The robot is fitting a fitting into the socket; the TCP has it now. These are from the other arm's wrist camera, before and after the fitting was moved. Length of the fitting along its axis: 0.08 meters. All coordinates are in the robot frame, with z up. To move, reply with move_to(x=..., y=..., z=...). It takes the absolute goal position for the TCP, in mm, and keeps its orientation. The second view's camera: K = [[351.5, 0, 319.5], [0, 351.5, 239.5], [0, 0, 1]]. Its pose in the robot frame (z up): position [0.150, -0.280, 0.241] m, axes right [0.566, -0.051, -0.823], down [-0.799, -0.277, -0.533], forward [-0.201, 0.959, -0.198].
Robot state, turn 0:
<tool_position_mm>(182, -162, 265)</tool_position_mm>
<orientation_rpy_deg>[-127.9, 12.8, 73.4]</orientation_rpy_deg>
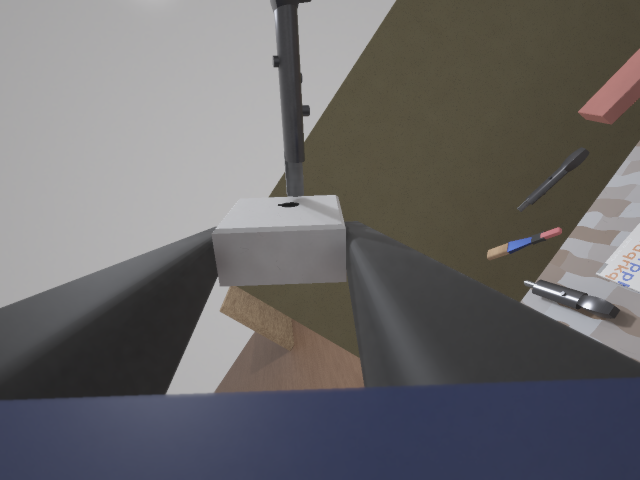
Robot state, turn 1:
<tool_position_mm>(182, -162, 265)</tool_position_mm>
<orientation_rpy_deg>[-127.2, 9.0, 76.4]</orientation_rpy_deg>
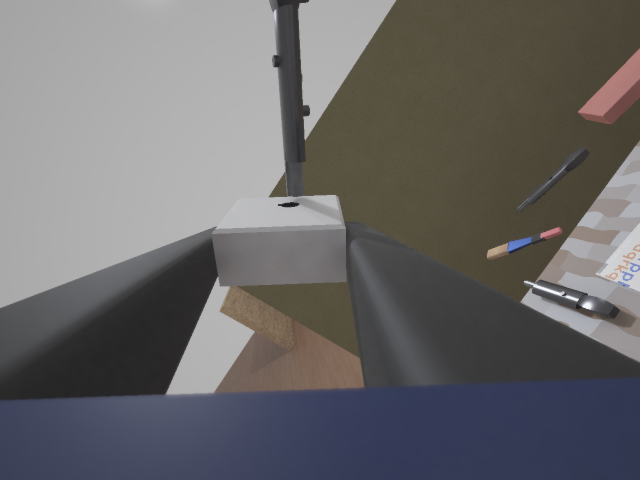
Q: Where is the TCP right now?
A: (182, -162, 265)

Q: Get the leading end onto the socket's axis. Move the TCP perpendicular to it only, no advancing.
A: move_to(x=180, y=-171, z=266)

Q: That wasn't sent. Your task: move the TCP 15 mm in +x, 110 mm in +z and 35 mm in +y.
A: move_to(x=197, y=-127, z=375)
